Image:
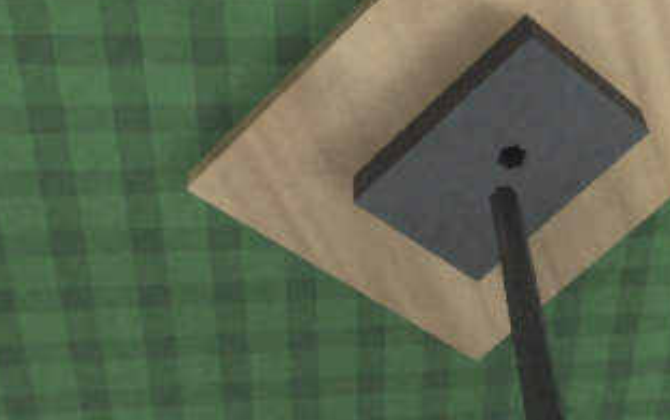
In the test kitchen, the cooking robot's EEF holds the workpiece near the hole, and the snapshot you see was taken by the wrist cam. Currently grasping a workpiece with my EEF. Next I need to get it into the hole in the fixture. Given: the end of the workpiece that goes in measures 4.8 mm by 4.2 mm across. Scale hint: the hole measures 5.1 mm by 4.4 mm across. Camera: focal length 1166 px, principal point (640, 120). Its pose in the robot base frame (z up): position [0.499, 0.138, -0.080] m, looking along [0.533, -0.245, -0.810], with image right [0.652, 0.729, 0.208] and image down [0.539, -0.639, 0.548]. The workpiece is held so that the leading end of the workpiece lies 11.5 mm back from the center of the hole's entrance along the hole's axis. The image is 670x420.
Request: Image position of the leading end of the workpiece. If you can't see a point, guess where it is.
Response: (504, 196)

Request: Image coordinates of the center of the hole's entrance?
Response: (512, 158)

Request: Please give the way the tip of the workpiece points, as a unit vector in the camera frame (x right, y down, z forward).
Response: [-0.19, -0.42, 0.89]

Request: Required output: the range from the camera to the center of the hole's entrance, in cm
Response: 20.0 cm

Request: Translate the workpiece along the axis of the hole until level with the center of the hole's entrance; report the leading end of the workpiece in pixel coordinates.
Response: (496, 156)

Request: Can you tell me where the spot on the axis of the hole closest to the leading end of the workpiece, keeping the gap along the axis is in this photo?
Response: (520, 199)

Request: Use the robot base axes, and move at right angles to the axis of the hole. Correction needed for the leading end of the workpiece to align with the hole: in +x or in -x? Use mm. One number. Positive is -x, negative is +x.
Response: -2.4

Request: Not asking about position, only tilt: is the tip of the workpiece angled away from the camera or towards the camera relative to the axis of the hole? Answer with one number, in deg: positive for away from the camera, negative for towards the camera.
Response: 9

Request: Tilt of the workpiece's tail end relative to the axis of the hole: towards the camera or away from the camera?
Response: towards

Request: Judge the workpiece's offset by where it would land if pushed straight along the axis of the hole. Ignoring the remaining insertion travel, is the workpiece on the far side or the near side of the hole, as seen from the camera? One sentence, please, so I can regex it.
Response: It is on the near side.

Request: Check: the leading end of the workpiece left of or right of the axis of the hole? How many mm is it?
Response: left, 2.5 mm

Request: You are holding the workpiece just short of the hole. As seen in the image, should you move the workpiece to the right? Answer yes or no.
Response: Yes

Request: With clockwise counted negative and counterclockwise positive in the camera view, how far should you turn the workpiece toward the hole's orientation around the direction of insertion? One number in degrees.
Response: +22°

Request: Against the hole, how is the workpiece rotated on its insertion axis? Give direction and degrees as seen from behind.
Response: Clockwise 22°

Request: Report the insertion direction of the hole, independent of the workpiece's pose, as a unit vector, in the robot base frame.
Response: [0.00, 0.00, -1.00]

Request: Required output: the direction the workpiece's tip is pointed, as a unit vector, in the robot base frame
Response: [0.12, -0.09, -0.99]
